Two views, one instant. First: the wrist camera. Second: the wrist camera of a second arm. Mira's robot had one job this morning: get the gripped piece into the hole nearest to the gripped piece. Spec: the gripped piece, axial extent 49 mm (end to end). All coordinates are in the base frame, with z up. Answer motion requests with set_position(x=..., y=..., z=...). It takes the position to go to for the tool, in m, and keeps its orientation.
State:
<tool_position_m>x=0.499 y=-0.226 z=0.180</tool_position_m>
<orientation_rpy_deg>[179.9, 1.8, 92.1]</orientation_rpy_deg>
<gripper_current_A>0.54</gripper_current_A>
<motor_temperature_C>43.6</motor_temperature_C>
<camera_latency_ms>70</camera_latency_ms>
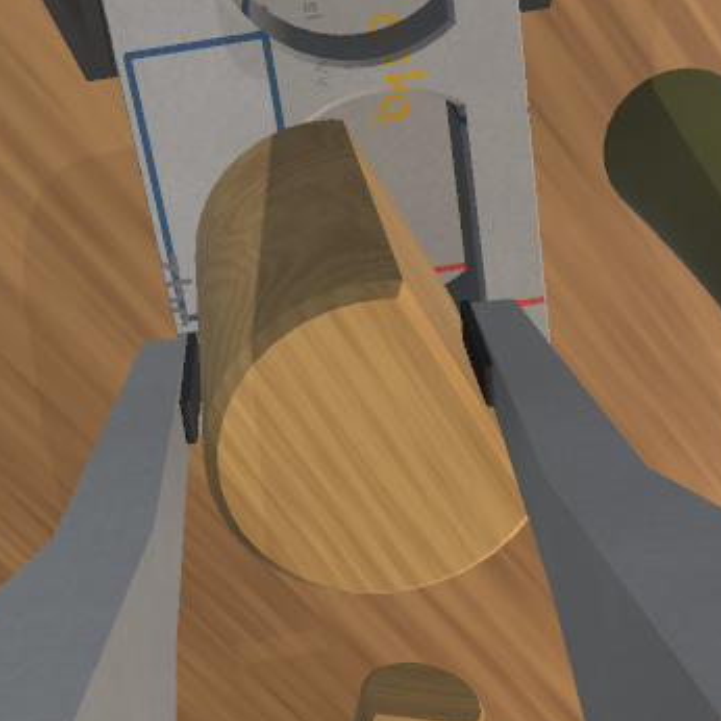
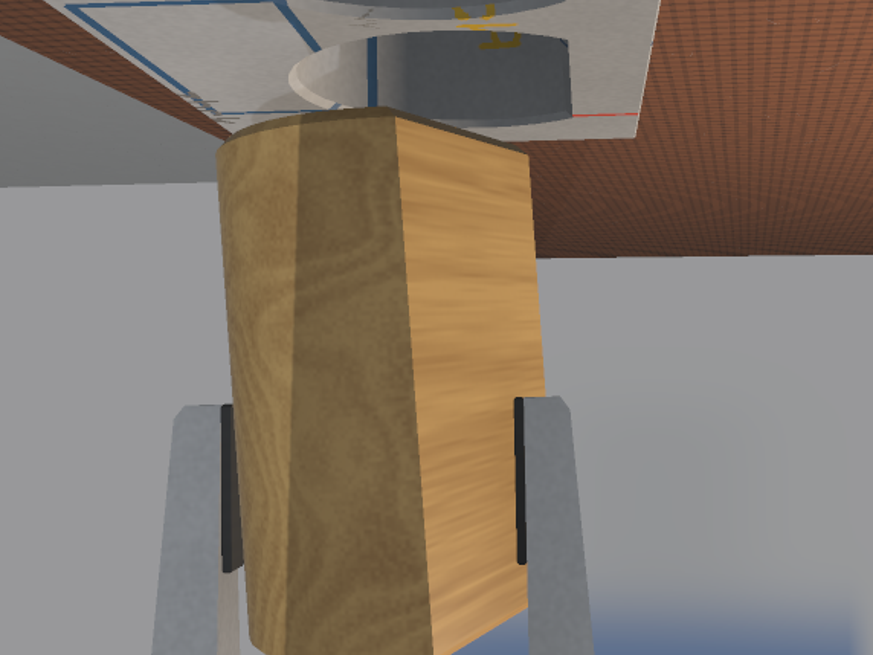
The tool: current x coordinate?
0.499
